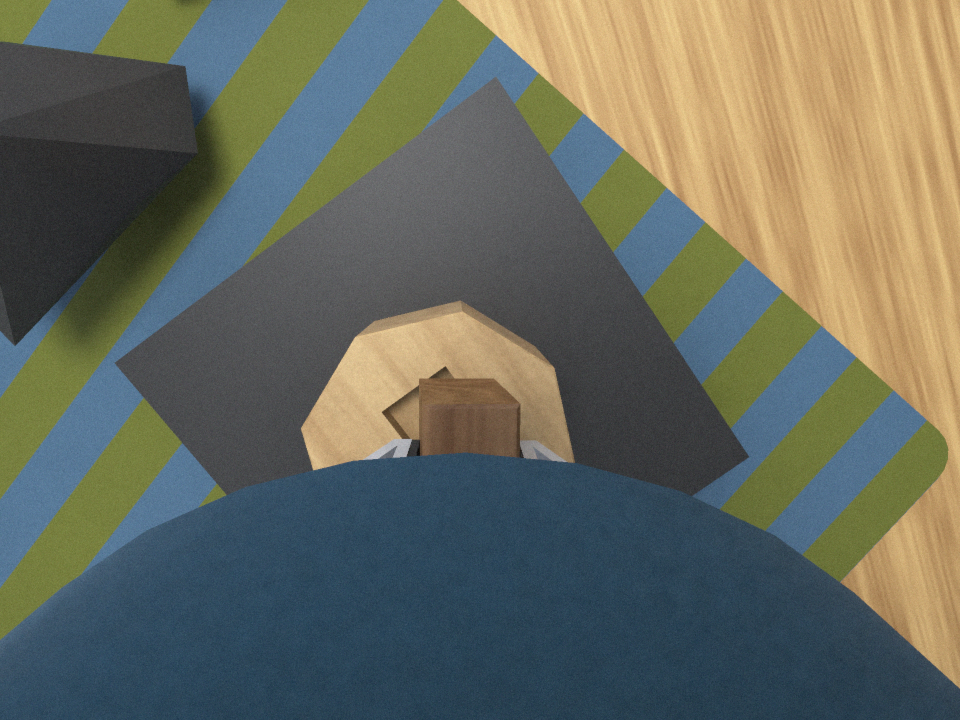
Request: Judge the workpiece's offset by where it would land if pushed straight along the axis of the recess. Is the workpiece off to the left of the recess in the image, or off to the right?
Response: It's off to the right.

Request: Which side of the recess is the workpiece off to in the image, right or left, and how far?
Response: Right, 1 mm

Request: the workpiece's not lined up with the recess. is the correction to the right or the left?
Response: to the left

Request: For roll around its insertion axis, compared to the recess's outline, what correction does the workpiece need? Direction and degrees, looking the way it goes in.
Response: Counterclockwise 37°

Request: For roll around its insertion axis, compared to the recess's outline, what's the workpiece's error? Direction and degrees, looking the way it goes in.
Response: Clockwise 37°

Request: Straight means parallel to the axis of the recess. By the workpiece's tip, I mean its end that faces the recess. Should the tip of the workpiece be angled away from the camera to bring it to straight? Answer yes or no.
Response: no

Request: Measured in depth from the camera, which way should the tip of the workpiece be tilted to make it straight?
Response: Toward the camera

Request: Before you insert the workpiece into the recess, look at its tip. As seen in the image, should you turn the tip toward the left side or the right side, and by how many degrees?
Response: The right side, 4 degrees

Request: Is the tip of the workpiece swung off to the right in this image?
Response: No.
